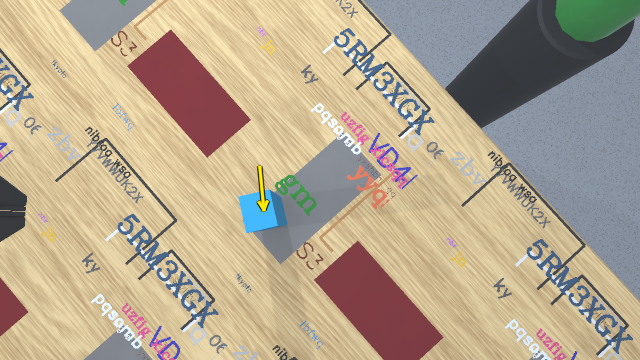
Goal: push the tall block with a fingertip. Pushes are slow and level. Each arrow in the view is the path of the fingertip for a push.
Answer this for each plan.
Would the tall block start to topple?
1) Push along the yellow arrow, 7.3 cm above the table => Yes
